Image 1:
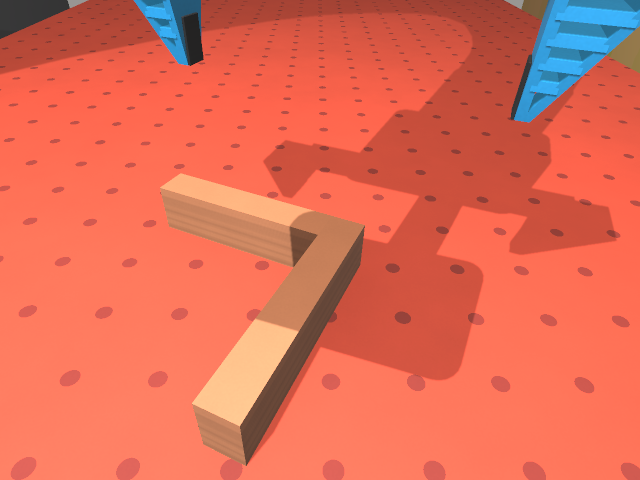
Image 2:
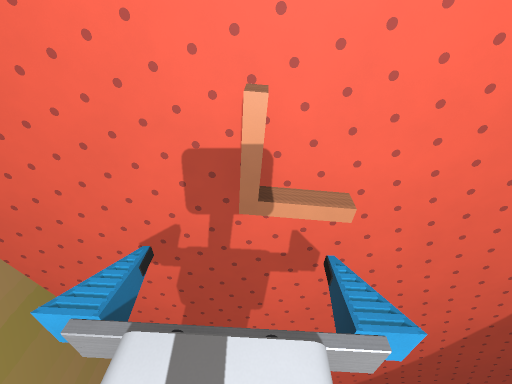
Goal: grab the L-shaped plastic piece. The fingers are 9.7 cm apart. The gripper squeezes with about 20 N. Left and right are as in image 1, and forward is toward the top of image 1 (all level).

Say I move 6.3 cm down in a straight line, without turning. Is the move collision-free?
Yes.
